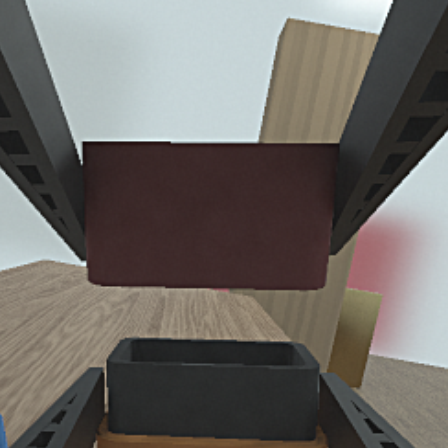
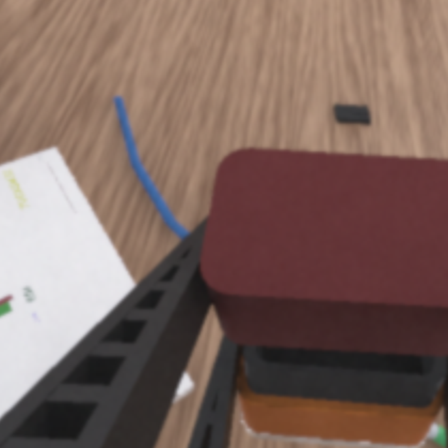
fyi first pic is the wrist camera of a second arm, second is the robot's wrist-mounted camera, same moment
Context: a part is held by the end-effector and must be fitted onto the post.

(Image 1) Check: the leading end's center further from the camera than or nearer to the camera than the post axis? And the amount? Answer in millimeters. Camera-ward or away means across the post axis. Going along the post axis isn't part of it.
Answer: 0 mm

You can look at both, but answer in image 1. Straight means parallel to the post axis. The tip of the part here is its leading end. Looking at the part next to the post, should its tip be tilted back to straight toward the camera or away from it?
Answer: Its tip should be tilted back toward the camera.

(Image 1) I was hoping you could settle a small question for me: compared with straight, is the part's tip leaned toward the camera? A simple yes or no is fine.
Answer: No

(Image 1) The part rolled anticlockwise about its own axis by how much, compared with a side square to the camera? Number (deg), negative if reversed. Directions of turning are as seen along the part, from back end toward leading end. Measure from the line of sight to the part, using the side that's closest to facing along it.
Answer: 1.4

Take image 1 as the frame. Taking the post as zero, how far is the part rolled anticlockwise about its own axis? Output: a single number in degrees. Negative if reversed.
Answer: 1.5

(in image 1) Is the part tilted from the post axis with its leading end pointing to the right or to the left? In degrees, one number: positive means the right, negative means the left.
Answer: -0.4
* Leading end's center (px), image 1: [204, 271]
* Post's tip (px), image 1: [211, 351]
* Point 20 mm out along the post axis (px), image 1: [213, 281]
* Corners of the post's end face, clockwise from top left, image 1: [122, 336], [301, 341], [323, 369], [103, 362]
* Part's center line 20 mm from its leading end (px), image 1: [206, 199]
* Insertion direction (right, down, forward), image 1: [-0.01, 0.99, 0.13]
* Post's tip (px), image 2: [346, 324]
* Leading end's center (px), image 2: [343, 282]
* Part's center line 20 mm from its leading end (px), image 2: [349, 250]
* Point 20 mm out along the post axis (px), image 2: [352, 289]
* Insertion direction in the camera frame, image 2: [-0.04, 0.71, 0.70]
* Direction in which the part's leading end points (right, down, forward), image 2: [-0.04, 0.59, 0.80]
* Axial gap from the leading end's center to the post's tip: 23 mm
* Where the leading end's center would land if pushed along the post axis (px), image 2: [337, 323]
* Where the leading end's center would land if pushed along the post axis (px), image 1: [203, 350]
